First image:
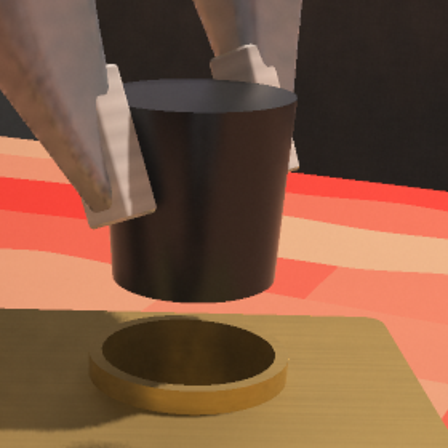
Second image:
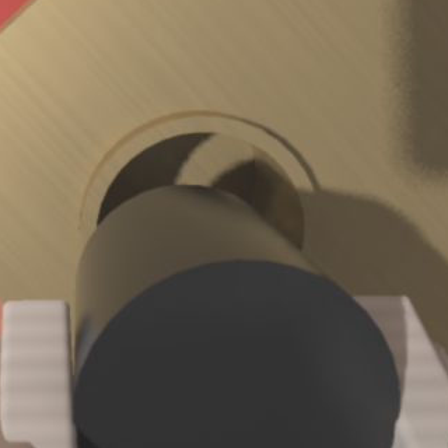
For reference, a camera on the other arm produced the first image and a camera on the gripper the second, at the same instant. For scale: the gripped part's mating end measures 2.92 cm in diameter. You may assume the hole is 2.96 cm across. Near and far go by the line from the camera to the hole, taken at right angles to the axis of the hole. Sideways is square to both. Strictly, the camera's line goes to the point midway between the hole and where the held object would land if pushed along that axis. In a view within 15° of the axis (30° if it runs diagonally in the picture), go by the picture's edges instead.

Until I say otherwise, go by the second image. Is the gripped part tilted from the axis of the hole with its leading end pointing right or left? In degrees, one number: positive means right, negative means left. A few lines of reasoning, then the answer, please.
Leading end at x=182, y=287
20 mm back along its center line: x=215, y=364
If it were straight, that would be at x=210, y=363
The difference has a component of 4.5 px right
At about 9.53 px/mm, that's 4.5 / 9.53 = 0.5 mm
Its back end leans asin(0.5 / 20) = 1° that way, so its leading end points left
=> -1
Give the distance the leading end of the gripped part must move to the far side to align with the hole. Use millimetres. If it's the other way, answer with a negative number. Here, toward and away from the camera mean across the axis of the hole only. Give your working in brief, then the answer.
The second image: leading end at x=182, y=287, hole at x=200, y=233
The first image: leading end at x=193, y=274, hole at x=188, y=349
Let g be the gap along the axis, d the offset away from the second image's camera, and s the offset to the right in the second image
s ≈ -5.1 mm
In the second image it looks 5.2 mm out along the axis: 0.37 g + 0.93 d + 0.05 s = 5.2
In the first image it looks 12.8 mm out along the axis: 0.93 g + 0.1 d - 0.36 s = 12.8
Solving: g = 11.7 mm, d = 1.2 mm
=> -1.2
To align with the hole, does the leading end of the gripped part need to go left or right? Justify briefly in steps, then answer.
Leading end at x=182, y=287, hole at x=200, y=233
Gap along the axis ≈ 11.7 mm
Pushed straight in, it lands at x=170, y=254
Its miss has a component of 35.9 px left
Scale that way ≈ 7.05 px/mm
Offset = 35.9 / 7.05 = 5.1 mm
=> right
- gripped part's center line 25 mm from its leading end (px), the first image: x=197, y=124
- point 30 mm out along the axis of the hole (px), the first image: x=196, y=173
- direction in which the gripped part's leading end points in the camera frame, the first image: [-0.01, 0.89, 0.45]
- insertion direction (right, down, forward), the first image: [-0.03, 0.90, 0.44]
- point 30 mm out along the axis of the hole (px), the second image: x=247, y=329
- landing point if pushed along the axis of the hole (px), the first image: x=190, y=338
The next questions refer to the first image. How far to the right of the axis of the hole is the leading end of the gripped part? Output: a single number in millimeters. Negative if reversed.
0.2
